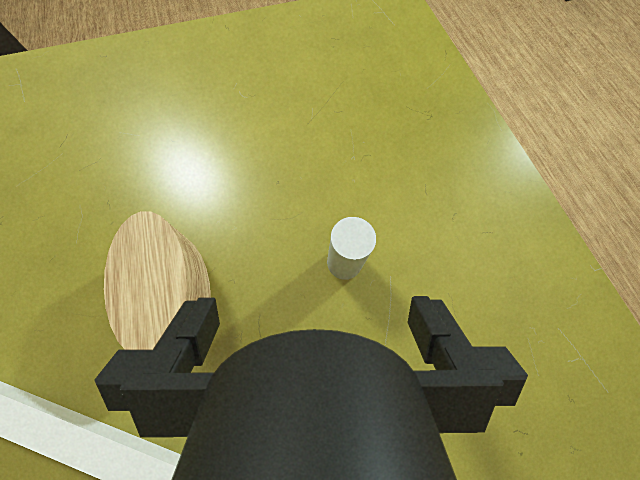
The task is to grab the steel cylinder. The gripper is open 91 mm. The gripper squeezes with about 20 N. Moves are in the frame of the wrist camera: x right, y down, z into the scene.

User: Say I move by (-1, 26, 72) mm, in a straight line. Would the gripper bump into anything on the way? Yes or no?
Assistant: Yes

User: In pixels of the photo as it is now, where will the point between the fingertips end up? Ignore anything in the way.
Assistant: (314, 322)

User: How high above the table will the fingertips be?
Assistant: -1 mm

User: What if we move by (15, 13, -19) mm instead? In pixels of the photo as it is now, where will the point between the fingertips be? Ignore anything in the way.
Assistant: (349, 354)

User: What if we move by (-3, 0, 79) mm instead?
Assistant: (311, 285)
